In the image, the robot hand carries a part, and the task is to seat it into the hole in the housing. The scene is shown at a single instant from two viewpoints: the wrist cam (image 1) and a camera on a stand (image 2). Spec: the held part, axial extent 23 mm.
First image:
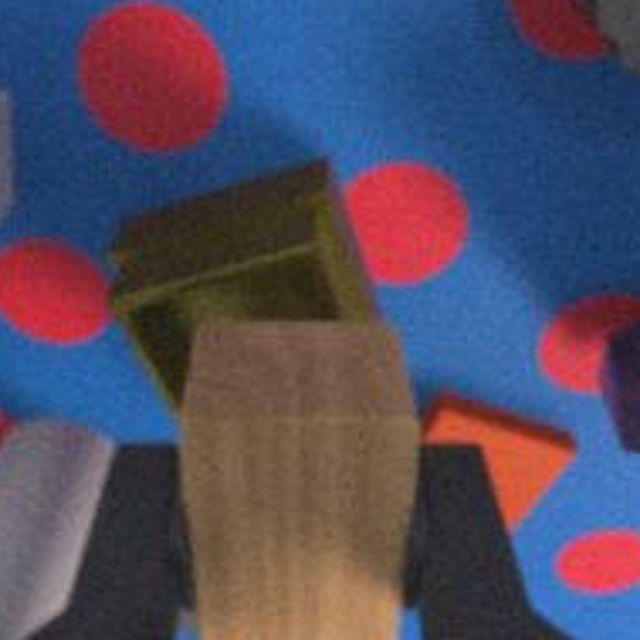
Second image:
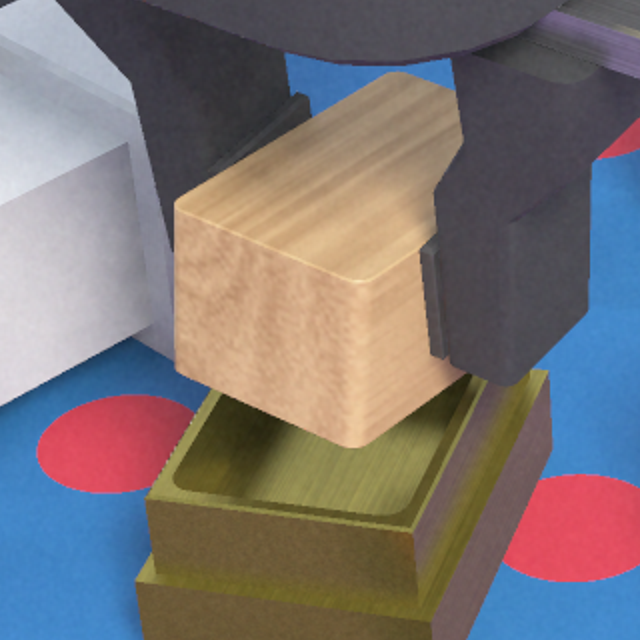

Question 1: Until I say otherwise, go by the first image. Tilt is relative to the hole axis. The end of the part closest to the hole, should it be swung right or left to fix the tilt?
It should be swung right.

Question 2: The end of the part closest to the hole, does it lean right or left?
It leans left.

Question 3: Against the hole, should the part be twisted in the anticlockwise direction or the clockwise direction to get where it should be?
anticlockwise

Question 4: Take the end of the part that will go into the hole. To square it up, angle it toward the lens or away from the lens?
Toward the lens

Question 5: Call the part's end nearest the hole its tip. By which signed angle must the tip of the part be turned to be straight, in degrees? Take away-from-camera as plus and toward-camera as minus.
-5°

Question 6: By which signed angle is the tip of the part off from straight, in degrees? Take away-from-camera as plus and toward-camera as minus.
+5°

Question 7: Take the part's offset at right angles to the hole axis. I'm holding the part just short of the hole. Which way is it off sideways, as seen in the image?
Right.

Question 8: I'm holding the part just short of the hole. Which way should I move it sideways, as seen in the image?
Left.

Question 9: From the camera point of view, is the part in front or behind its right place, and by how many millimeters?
In front, 0.9 mm
